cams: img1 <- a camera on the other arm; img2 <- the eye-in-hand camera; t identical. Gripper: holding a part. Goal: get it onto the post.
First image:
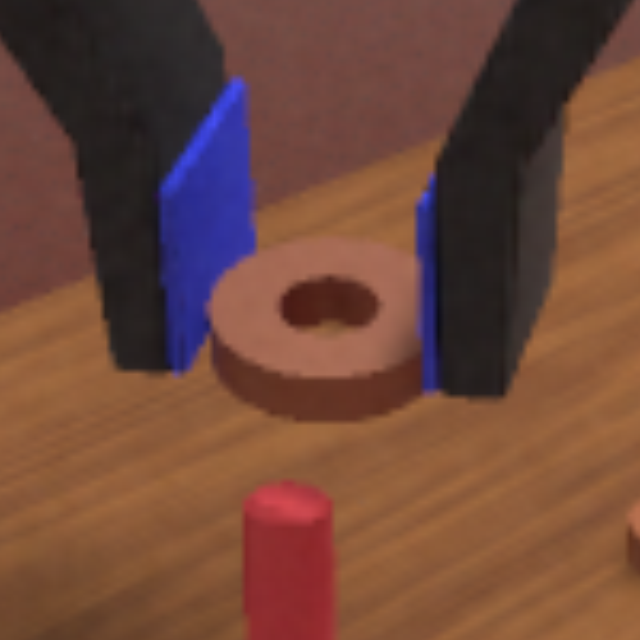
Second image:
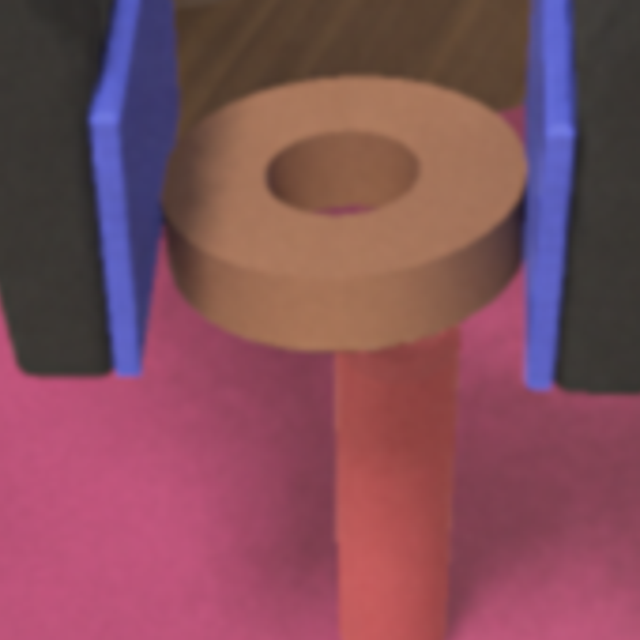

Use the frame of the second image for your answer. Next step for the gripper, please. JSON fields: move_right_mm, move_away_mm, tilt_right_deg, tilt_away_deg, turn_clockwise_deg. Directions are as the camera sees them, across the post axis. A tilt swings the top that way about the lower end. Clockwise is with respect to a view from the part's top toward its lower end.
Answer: {"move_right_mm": 3.0, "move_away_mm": 3.9, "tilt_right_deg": 3, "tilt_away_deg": -15, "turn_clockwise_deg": 0}
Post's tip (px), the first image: x=287, y=494
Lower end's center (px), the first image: x=329, y=353
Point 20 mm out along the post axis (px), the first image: x=283, y=270
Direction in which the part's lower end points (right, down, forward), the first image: [0.00, 0.86, 0.51]
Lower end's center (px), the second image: x=347, y=248
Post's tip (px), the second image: x=397, y=323
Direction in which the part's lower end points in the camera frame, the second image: [0.06, 0.74, 0.67]
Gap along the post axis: 11.5 mm
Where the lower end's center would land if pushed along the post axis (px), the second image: x=348, y=374
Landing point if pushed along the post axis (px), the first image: x=331, y=479
